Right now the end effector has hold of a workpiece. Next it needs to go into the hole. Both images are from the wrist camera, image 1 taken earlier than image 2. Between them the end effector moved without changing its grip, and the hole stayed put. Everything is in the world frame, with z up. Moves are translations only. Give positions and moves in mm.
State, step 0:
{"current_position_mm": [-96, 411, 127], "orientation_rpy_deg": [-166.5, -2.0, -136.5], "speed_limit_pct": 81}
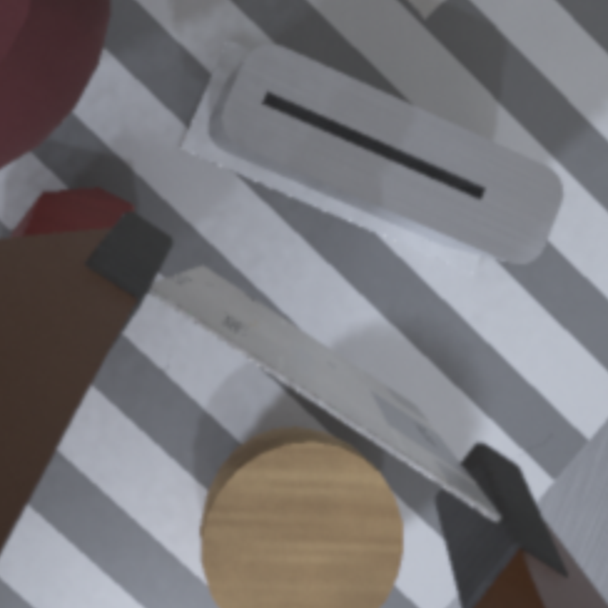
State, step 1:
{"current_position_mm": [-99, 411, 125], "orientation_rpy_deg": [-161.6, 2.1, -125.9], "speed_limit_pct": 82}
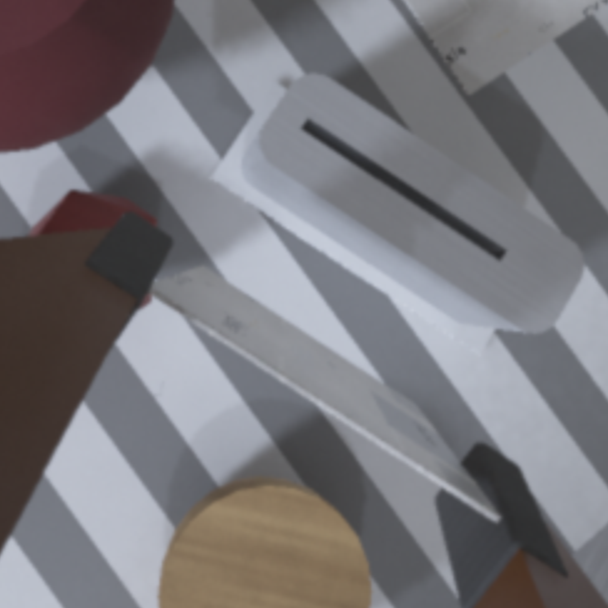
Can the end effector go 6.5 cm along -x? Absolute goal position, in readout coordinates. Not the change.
[-164, 411, 125]
